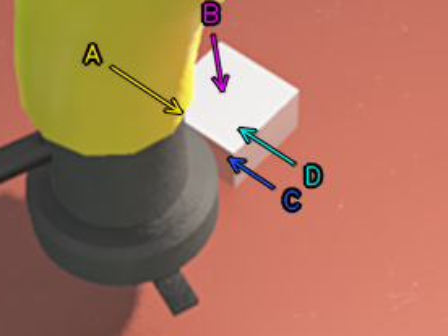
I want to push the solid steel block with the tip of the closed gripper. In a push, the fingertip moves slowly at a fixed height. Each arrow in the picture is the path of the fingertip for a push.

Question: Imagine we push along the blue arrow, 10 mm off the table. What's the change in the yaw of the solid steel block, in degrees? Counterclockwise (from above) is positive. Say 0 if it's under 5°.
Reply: -18
